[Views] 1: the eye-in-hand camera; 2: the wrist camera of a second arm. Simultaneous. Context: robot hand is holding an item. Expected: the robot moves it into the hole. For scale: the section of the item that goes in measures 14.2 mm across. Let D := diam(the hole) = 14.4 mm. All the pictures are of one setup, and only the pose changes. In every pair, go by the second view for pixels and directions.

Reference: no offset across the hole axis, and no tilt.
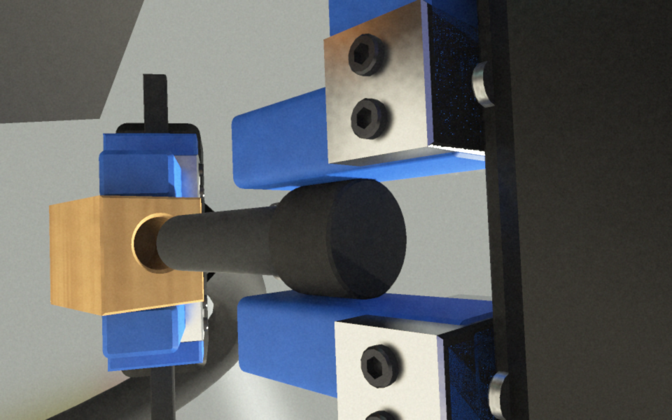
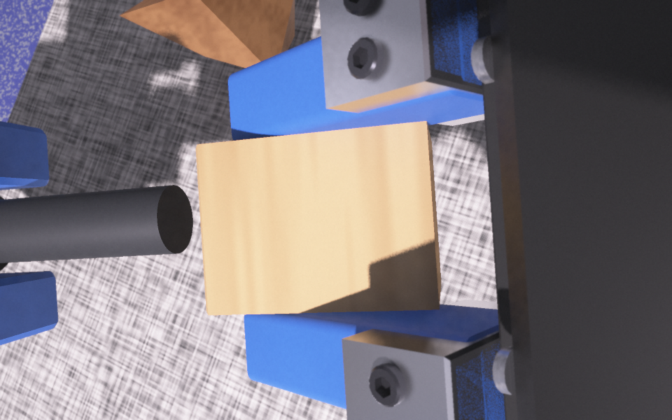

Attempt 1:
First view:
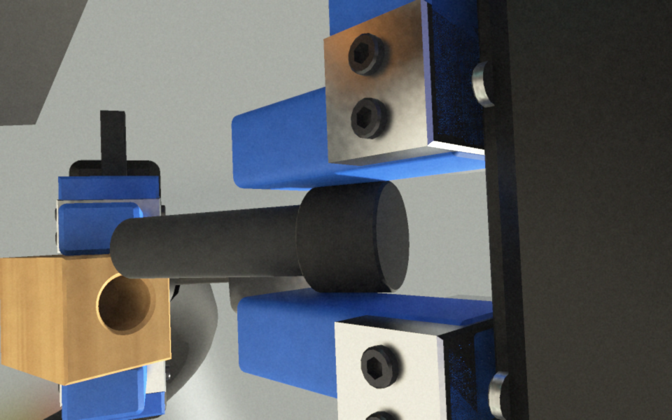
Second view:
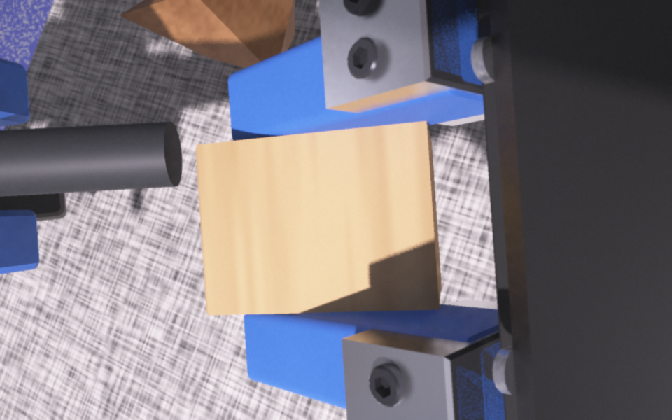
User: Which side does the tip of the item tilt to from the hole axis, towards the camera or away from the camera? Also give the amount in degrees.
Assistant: Away, 14°
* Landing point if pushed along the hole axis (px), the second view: [236, 148]
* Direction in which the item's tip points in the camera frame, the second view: [1.00, -0.06, 0.04]
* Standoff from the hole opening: 14.7 mm
